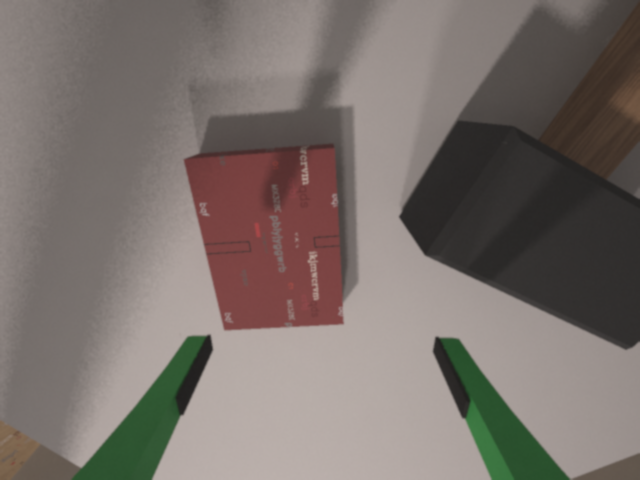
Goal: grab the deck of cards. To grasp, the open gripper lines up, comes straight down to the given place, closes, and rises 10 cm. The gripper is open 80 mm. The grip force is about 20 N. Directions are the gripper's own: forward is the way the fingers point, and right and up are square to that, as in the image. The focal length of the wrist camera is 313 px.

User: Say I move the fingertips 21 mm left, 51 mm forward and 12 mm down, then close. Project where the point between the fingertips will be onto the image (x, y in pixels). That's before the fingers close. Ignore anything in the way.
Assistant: (282, 293)

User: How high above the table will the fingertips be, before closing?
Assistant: 11 mm

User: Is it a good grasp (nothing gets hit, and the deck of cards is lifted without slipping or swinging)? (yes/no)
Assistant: yes

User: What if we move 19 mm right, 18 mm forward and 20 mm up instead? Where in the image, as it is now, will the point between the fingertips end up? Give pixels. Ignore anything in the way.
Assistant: (373, 271)

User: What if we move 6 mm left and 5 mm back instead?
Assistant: (306, 353)

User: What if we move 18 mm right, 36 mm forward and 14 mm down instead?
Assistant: (360, 313)

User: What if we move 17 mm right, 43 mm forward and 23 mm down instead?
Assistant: (355, 321)

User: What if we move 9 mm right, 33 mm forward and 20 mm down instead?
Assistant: (340, 327)

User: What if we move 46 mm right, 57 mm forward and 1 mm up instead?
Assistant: (409, 266)

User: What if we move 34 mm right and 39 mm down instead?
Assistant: (405, 418)
